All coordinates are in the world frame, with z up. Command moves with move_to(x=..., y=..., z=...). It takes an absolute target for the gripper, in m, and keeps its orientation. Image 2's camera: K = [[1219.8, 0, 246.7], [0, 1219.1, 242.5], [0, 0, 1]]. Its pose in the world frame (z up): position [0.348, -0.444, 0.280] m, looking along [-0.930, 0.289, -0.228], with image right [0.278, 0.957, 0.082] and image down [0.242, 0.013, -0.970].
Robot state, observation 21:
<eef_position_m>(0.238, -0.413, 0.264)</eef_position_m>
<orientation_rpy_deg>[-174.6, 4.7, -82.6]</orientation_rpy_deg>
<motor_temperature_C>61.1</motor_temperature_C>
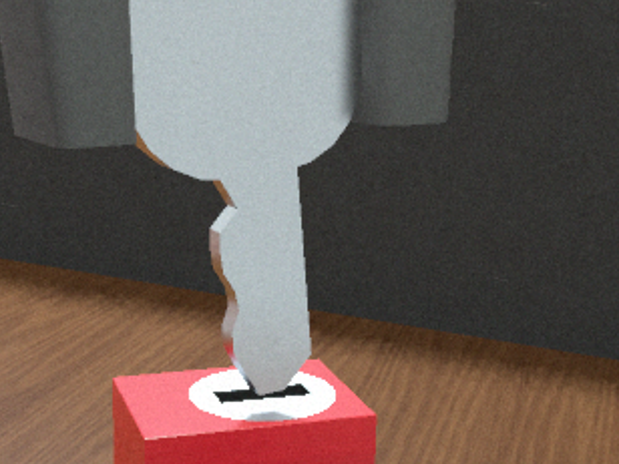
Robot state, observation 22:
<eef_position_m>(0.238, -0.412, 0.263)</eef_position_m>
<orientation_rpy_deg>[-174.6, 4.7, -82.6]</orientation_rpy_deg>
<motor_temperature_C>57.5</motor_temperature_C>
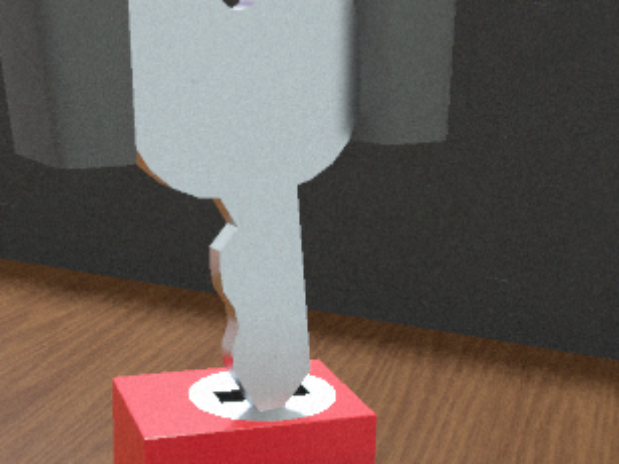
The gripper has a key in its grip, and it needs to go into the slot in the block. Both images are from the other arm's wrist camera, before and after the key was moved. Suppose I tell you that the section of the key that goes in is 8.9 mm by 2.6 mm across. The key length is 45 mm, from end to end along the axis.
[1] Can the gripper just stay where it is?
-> move_to(x=0.238, y=-0.412, z=0.263)
